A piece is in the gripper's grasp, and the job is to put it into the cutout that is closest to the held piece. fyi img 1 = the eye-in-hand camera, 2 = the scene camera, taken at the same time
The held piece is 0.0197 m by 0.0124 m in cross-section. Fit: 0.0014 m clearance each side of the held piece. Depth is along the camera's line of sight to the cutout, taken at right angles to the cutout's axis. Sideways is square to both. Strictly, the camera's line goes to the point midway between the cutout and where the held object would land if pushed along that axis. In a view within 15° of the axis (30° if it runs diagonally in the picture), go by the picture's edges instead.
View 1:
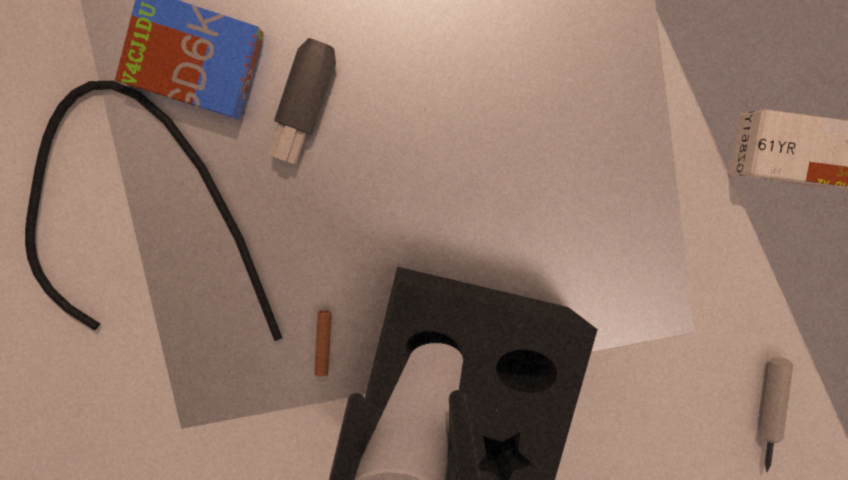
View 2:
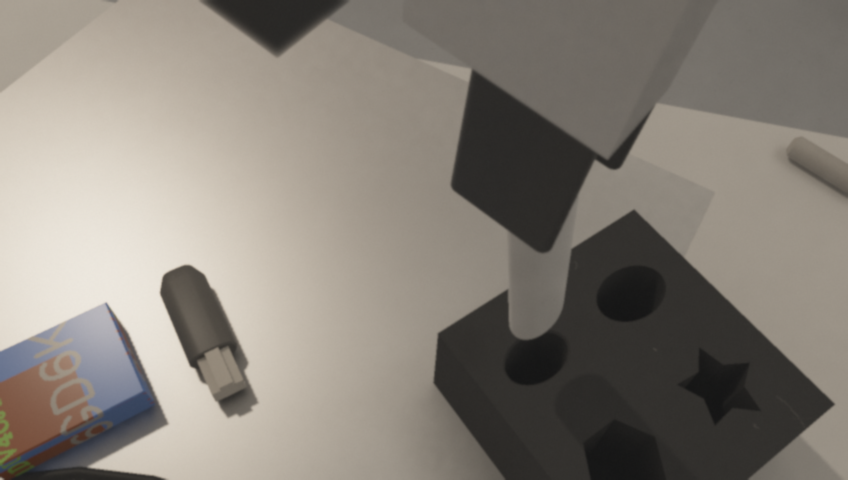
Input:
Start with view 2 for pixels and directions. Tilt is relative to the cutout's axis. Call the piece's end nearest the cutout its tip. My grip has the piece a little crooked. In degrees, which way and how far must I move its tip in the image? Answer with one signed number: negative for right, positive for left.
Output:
5°
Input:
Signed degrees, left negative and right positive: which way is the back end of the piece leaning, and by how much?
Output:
-5°
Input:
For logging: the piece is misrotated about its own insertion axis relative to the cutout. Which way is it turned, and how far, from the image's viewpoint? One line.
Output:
counterclockwise 16 degrees
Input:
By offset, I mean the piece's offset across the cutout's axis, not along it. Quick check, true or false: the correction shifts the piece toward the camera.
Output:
True
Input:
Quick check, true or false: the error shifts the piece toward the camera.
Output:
False
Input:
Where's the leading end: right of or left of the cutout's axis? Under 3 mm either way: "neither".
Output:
Left
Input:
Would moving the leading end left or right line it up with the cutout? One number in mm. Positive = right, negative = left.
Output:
5
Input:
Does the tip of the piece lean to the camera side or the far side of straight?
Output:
It leans to the far side, by 8°.
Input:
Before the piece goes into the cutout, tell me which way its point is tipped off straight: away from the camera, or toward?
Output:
Away
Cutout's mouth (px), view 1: x=433, y=350
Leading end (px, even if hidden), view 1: x=436, y=359
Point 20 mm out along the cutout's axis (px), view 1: x=436, y=365
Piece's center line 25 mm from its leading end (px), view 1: x=429, y=380
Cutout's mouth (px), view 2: x=537, y=357
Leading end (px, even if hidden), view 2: x=536, y=310
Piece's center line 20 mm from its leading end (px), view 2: x=538, y=282
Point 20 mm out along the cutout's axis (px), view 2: x=547, y=328
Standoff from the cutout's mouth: 26 mm
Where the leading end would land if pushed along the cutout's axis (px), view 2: x=523, y=350
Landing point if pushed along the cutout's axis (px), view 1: x=431, y=339
